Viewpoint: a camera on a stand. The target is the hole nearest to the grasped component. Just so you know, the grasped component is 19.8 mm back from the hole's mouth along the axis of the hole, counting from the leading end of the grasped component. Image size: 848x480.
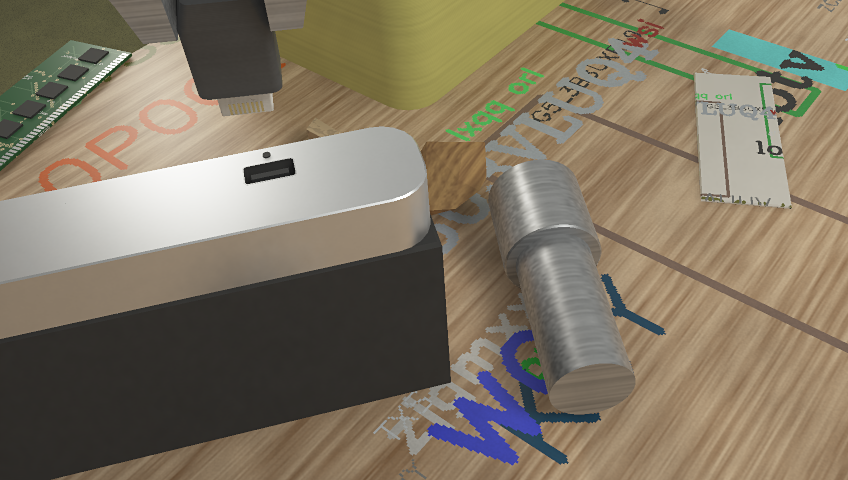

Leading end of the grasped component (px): (247, 104)
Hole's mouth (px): (269, 171)
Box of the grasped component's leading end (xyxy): [221, 91, 274, 117]
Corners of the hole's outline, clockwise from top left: (242, 167), (292, 157), (296, 174), (245, 185)
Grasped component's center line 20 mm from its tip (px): (230, 40)
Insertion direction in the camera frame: [0.06, 0.70, 0.71]
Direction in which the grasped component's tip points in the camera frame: [-0.02, 0.50, 0.86]
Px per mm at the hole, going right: 4.3
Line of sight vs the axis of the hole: 51°
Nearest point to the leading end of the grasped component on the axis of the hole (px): (252, 103)
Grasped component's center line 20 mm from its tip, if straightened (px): (226, 24)
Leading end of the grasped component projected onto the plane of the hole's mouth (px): (265, 172)
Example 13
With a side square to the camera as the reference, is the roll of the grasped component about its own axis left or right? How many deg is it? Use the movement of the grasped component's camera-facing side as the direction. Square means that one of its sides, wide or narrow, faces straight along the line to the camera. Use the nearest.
8° left
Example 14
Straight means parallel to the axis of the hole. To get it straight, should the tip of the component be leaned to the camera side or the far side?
Lean it 15° to the camera side.
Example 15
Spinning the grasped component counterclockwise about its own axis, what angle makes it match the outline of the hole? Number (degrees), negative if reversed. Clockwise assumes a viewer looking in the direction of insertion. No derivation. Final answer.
5
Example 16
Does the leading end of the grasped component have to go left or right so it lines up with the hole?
Right
